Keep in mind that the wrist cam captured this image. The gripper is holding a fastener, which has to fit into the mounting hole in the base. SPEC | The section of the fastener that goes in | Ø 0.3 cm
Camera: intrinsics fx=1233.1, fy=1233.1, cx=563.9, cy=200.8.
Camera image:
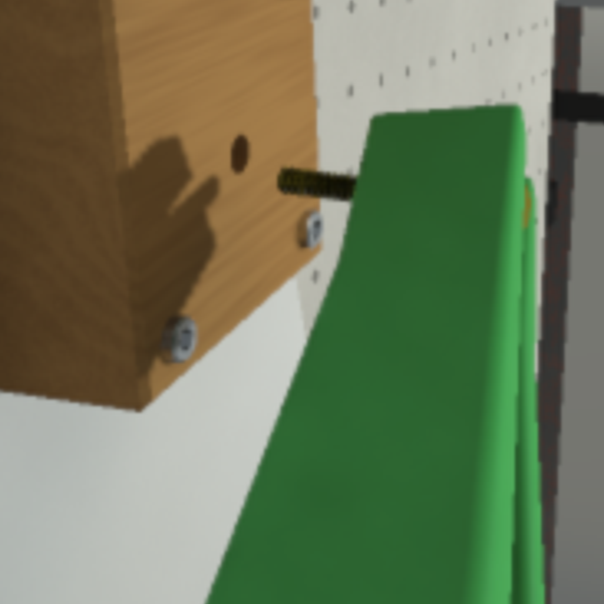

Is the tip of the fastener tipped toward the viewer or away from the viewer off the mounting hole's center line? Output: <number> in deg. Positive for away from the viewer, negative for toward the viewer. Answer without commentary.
3
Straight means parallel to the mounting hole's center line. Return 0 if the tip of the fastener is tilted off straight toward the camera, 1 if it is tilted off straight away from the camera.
1
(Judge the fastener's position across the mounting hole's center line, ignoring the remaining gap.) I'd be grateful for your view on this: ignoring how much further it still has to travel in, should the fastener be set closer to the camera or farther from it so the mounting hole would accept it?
farther
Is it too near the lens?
Yes
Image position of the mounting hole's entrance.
(240, 154)
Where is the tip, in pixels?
(283, 179)
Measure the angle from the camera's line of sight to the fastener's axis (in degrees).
62 degrees
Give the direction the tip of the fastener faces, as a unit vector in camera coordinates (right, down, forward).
[-0.96, -0.12, 0.26]
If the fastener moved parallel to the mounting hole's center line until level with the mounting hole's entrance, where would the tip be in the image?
(227, 174)
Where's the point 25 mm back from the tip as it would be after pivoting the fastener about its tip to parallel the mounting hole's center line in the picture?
(514, 203)
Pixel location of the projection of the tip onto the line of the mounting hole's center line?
(294, 159)
